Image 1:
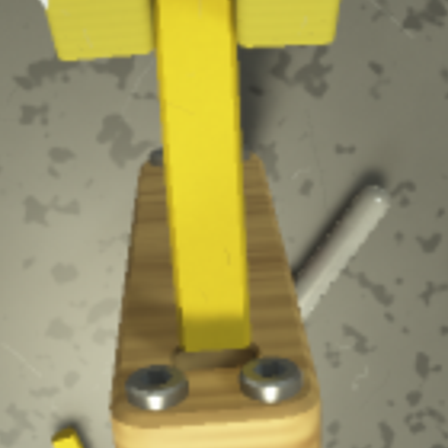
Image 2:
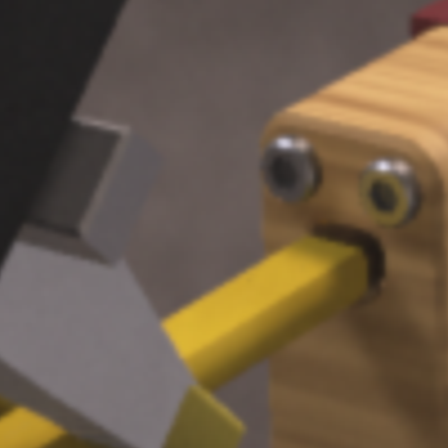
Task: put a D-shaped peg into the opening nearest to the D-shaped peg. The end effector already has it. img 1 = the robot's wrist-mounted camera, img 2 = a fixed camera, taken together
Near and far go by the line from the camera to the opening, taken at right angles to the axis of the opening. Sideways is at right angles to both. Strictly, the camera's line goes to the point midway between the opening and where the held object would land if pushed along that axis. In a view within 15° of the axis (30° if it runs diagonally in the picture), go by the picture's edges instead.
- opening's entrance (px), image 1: (215, 354)
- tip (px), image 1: (214, 340)
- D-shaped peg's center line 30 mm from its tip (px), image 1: (198, 88)
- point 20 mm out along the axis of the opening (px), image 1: (204, 193)
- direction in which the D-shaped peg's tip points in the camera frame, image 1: [0.03, 0.86, 0.51]
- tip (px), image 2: (334, 264)
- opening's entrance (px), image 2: (345, 256)
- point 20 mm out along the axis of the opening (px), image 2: (227, 328)
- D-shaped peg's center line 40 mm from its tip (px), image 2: (87, 417)
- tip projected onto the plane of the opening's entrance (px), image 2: (344, 258)
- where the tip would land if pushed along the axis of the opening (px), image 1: (215, 353)
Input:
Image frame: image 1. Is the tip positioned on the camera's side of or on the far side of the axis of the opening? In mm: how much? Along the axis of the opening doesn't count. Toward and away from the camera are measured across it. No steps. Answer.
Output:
far side, 0.2 mm
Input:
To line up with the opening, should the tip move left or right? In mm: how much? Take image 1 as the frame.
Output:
left, 0.1 mm
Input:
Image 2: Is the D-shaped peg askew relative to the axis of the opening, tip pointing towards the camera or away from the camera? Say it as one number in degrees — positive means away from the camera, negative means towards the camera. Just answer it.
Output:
0
